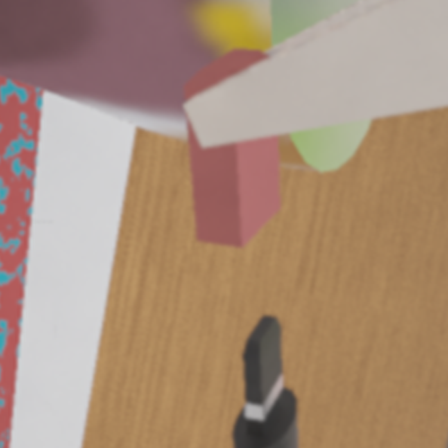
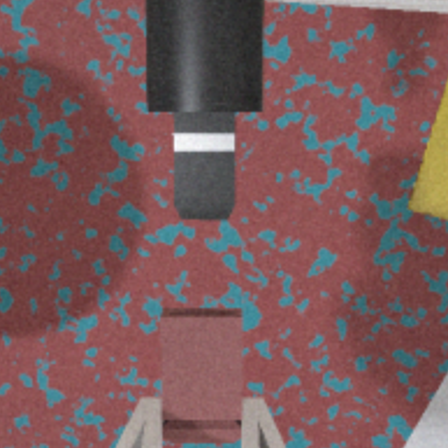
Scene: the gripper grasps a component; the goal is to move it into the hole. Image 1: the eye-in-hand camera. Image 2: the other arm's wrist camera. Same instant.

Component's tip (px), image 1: (261, 327)
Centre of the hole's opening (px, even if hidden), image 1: (239, 224)
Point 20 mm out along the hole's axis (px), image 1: (245, 338)
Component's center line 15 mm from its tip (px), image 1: (264, 404)
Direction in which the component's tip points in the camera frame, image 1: [-0.04, -0.82, -0.57]
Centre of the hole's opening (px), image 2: (201, 312)
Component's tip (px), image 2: (204, 219)
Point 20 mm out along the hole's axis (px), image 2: (201, 199)
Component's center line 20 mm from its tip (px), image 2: (204, 98)
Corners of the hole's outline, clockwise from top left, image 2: (171, 309), (233, 309), (233, 314), (170, 314)
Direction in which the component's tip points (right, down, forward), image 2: [0.00, 0.98, 0.22]
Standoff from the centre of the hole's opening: 17.0 mm
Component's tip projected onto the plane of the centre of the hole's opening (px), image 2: (205, 316)
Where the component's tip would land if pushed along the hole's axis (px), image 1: (257, 229)
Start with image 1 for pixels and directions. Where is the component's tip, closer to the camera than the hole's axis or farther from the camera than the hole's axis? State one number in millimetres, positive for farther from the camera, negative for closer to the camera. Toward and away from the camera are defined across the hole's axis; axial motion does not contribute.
-1.9
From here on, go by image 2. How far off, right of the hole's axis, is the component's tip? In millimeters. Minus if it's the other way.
0.6
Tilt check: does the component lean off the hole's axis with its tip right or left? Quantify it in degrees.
0 degrees
